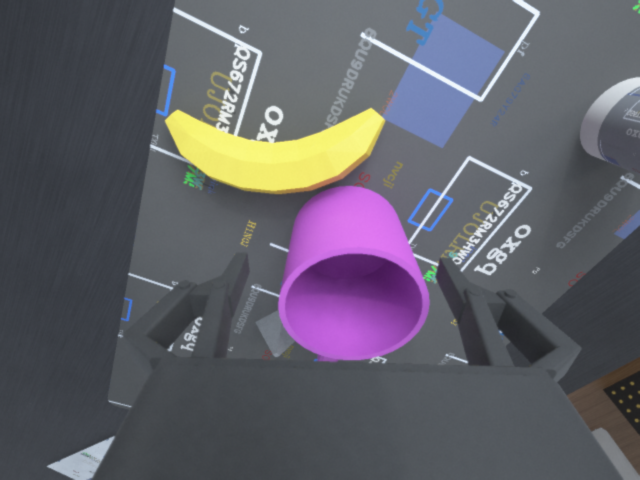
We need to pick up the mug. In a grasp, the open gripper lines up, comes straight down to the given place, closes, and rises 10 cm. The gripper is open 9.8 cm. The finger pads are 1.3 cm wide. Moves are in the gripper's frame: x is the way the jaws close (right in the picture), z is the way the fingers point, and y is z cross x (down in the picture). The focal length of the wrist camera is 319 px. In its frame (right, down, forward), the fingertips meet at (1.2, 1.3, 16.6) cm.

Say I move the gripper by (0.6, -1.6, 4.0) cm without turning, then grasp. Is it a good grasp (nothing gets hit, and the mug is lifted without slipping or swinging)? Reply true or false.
false

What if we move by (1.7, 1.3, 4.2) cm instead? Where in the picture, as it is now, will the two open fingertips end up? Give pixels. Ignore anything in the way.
(290, 242) and (440, 246)
